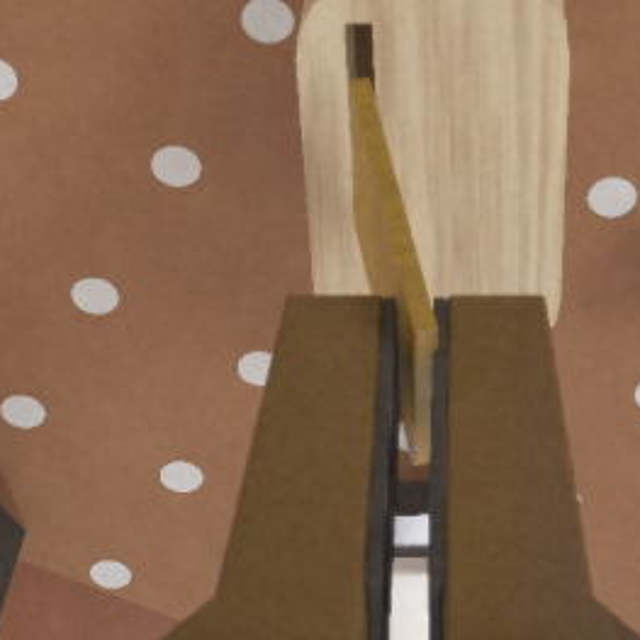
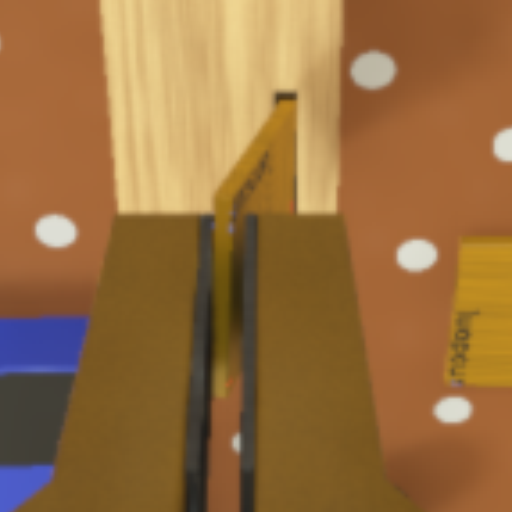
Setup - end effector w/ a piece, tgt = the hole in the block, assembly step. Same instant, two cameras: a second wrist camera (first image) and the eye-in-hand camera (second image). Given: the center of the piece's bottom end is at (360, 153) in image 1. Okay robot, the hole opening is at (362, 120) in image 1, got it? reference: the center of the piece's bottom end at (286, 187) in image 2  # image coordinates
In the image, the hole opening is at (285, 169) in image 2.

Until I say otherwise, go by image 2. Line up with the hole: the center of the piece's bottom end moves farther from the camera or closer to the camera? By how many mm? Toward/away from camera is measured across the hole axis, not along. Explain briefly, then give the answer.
Image 2: leading end at (286, 187), hole at (285, 169)
Image 1: leading end at (360, 153), hole at (362, 120)
Let g be the gap along the axis, d the offset away from image 2's camera, and s the offset to the right in image 2
s ≈ 0.0 mm
In image 2 it looks 2.3 mm out along the axis: 0.61 g + 0.79 d = 2.3
In image 1 it looks 3.6 mm out along the axis: 0.55 g - 0.83 d + 0.12 s = 3.6
Solving: g = 5.1 mm, d = -1.0 mm
So: farther, 1.0 mm
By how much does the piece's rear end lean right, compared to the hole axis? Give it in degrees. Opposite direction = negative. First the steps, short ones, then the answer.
Leading end at (286, 187)
30 mm back along its center line: (225, 291)
If it were straight, that would be at (289, 356)
The difference has a component of 62.2 px left
At about 9.14 px/mm, that's 62.2 / 9.14 = 6.8 mm
Its rear end leans asin(6.8 / 30) = 13° that way, so its leading end points right
So: -13
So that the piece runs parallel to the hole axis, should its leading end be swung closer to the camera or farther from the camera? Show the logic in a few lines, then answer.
Leading end at (286, 187)
30 mm back along its center line: (225, 291)
If it were straight, that would be at (289, 356)
The difference has a component of 53.7 px closer to the camera
At about 6.71 px/mm, that's 53.7 / 6.71 = 8.0 mm
Its rear end leans asin(8.0 / 30) = 15° that way, so its leading end points farther from the camera
So: closer
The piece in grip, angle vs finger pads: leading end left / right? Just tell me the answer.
right
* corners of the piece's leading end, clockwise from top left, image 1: (348, 79), (368, 76), (371, 219), (353, 222)
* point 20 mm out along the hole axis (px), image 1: (352, 228)
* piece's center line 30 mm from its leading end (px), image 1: (420, 384)
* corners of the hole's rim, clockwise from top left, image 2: (273, 92), (297, 91), (296, 241), (274, 241)
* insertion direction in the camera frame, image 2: [0.00, -0.54, 0.84]
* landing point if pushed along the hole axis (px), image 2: (285, 163)
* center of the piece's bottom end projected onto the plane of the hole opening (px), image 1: (363, 128)
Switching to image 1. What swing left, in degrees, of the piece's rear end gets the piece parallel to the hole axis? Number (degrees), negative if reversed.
15
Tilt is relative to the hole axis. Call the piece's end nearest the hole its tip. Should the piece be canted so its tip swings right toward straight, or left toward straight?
Right
